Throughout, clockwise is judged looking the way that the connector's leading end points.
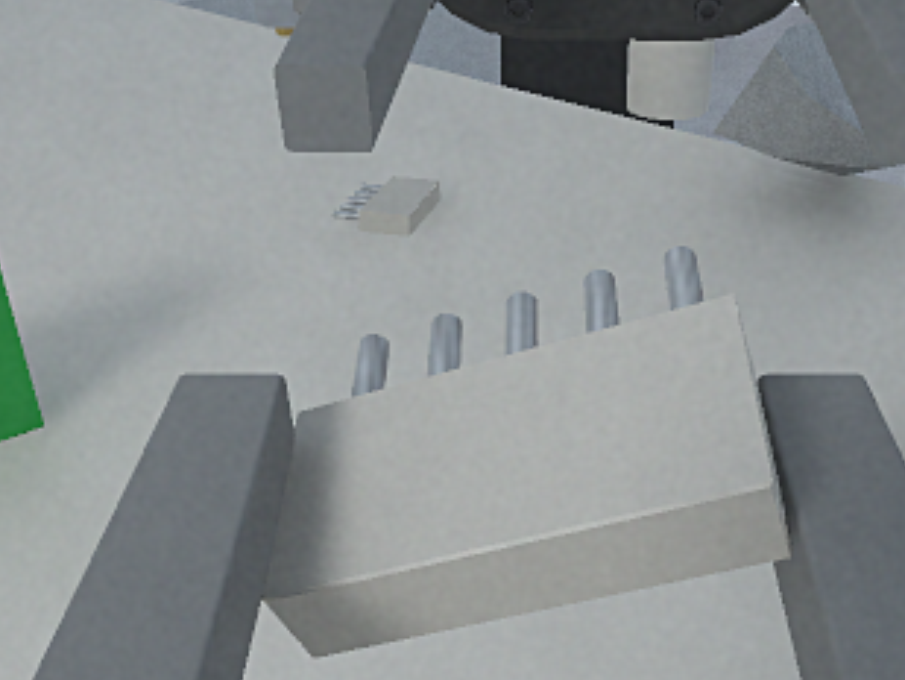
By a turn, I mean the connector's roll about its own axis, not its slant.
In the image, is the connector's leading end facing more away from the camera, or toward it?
away

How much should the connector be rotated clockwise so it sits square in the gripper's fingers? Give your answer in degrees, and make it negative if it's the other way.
20

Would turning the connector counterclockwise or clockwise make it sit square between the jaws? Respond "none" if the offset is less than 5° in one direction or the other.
clockwise
